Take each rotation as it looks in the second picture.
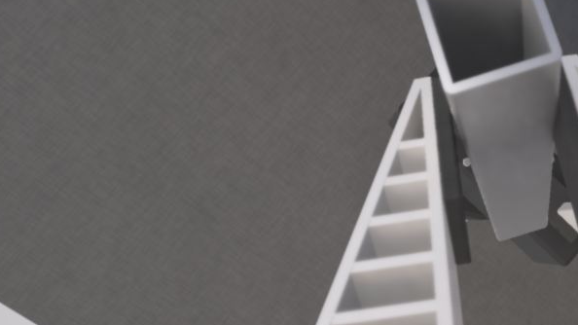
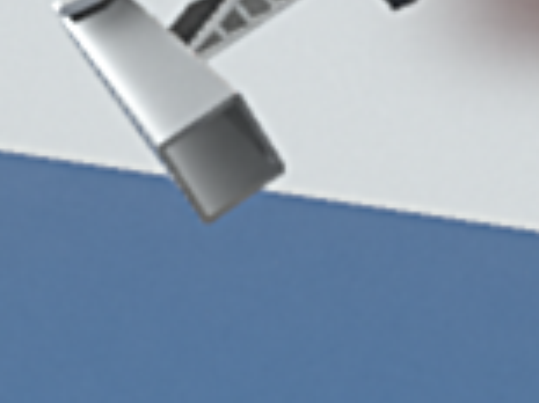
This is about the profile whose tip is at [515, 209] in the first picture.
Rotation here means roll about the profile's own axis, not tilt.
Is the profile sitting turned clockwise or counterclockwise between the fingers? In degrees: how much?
9° clockwise

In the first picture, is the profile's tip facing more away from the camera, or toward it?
away

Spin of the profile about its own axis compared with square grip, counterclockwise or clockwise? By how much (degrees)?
9° clockwise
